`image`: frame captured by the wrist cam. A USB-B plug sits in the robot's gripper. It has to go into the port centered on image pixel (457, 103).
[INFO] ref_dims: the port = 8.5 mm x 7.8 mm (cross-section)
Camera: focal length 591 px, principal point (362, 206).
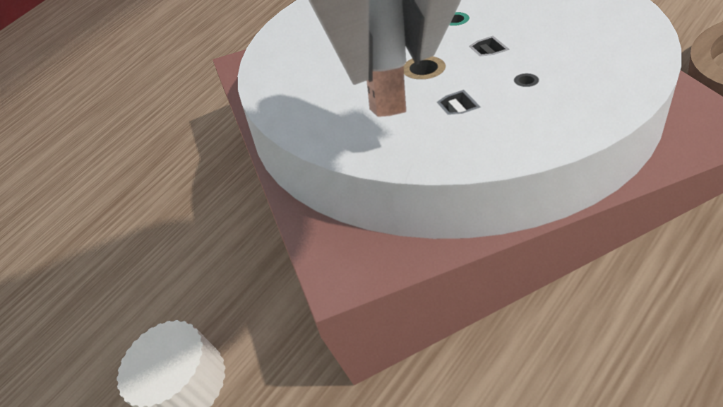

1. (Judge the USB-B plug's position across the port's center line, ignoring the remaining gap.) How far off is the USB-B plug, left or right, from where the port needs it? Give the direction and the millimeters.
18.6 mm left

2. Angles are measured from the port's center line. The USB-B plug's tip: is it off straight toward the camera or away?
Toward, by 14°.

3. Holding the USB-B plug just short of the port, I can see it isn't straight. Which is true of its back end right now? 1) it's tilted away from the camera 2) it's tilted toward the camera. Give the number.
1

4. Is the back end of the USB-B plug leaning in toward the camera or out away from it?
away

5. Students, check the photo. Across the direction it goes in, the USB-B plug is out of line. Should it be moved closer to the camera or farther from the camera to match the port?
Farther
